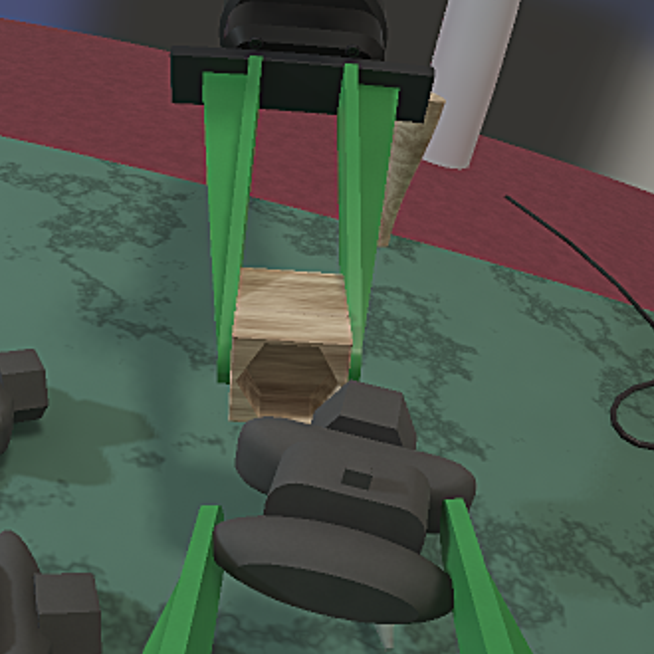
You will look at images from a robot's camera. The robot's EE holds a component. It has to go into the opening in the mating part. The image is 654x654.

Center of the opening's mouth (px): (288, 384)
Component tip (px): (366, 420)
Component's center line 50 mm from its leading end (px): (331, 575)
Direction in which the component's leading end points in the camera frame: [0.19, -0.47, 0.86]
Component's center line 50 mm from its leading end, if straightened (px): (388, 579)
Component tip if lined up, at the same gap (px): (288, 411)

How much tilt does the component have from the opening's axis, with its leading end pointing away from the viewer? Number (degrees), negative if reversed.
1

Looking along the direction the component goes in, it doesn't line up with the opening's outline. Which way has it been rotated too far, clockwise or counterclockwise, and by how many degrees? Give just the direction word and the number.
clockwise 5

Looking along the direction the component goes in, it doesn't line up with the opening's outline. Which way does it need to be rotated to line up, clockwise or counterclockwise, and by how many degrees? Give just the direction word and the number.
counterclockwise 5

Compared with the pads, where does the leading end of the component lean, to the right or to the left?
Right

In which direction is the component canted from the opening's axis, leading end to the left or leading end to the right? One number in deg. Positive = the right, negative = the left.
12

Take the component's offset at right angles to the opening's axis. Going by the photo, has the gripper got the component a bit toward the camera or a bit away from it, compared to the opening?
A bit away from the camera, 4.2 mm.

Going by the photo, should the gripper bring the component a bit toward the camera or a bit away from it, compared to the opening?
A bit toward the camera, 4.2 mm.
